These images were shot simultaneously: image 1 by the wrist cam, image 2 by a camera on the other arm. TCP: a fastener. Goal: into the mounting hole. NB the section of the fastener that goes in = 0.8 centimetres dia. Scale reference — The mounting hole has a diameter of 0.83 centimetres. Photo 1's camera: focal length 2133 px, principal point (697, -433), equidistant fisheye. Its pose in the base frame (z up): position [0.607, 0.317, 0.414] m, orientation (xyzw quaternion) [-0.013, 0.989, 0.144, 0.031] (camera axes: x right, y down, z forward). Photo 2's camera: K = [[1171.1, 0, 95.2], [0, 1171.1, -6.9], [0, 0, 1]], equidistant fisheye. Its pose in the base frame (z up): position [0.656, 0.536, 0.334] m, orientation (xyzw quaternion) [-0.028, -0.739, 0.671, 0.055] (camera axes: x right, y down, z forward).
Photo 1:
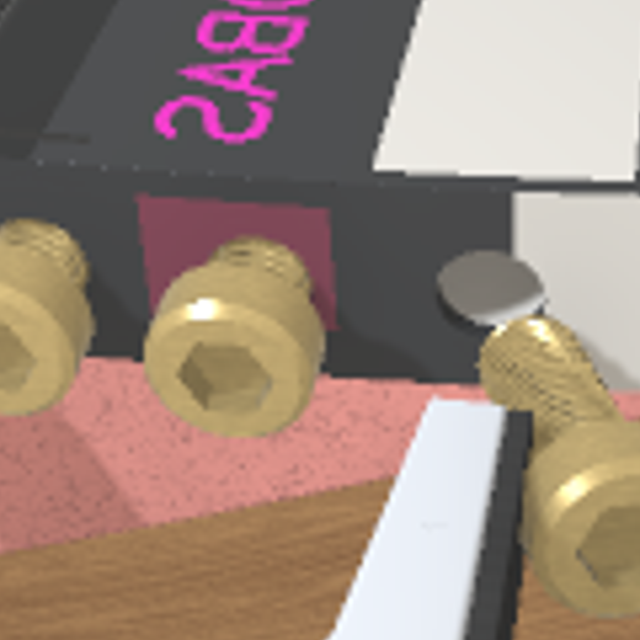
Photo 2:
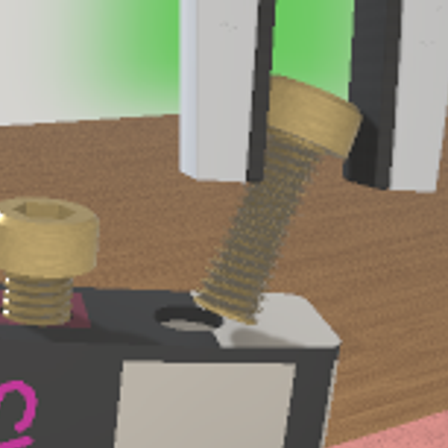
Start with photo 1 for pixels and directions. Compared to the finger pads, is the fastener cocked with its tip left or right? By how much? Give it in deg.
Left, 18 degrees

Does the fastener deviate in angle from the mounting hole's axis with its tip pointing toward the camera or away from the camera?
Away

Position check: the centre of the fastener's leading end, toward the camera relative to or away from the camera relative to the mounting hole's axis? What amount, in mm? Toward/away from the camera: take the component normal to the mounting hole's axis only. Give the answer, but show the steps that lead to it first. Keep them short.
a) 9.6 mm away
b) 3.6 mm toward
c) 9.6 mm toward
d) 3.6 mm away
Photo 1: tip at (528, 359), mounting hole at (490, 296)
Photo 2: tip at (223, 313), mounting hole at (188, 318)
Let g be the gap along the axis, d the offset away from photo 1's camera, and s the offset to the right in photo 1
s ≈ 3.6 mm
In photo 1 it looks 4.2 mm out along the axis: 0.59 g + 0.8 d - 0.01 s = 4.2
In photo 2 it looks 1.0 mm out along the axis: 0.94 g - 0.34 d + 0.03 s = 1.0
Solving: g = 2.3 mm, d = 3.6 mm
Final answer: d

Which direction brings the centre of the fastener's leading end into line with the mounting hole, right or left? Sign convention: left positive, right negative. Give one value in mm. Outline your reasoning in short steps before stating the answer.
Tip at (528, 359), mounting hole at (490, 296)
Gap along the axis ≈ 2.2 mm
Pushed straight in, it lands at (531, 341)
Its miss has a component of 47.8 px right
Scale that way ≈ 13.45 px/mm
Offset = 47.8 / 13.45 = 3.6 mm
Final answer: +3.6

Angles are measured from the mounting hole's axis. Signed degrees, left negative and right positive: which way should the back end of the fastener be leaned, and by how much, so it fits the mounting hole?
-17°

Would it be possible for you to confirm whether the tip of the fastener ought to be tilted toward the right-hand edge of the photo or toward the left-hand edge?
It ought to be tilted toward the right-hand edge.

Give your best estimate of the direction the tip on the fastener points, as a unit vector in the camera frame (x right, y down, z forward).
[-0.31, -0.11, 0.94]

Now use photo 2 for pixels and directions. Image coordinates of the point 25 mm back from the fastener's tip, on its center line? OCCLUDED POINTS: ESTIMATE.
(308, 106)

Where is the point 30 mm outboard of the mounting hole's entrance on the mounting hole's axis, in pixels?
(216, 61)

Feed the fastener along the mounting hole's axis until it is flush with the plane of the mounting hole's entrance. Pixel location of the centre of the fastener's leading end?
(221, 331)

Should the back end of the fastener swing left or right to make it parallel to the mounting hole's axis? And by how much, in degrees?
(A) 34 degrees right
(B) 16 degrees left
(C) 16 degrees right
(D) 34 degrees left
B
